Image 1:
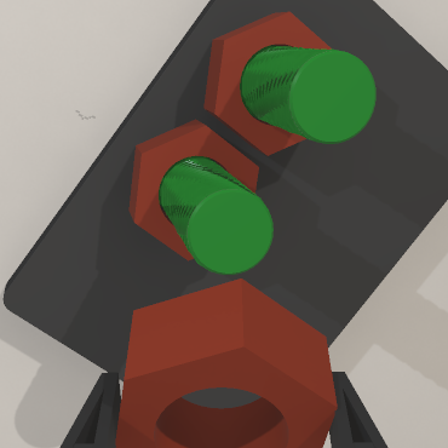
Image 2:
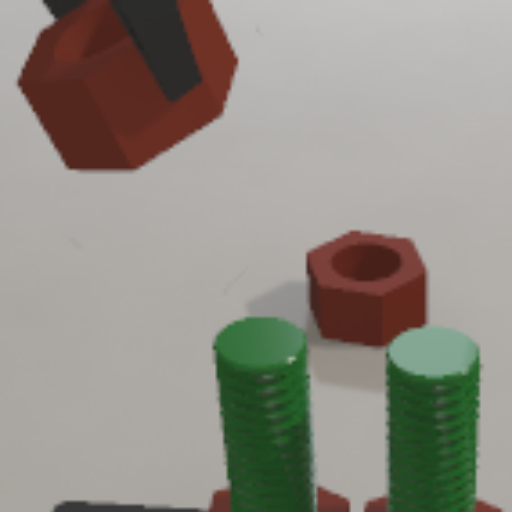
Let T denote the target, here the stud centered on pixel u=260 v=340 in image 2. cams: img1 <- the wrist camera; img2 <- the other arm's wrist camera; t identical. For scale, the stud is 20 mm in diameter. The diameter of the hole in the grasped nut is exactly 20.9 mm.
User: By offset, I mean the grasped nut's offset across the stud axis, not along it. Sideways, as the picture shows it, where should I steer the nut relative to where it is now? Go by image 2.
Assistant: Further right

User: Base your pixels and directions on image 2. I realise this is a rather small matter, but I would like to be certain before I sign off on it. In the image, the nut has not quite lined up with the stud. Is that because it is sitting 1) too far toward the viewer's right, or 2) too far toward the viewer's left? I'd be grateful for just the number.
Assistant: 2

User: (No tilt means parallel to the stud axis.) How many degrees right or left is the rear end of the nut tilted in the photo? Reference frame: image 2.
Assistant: 22° left.

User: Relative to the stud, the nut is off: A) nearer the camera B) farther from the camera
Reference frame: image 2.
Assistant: B

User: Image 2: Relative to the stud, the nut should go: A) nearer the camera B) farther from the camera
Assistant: A

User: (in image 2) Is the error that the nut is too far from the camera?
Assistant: Yes
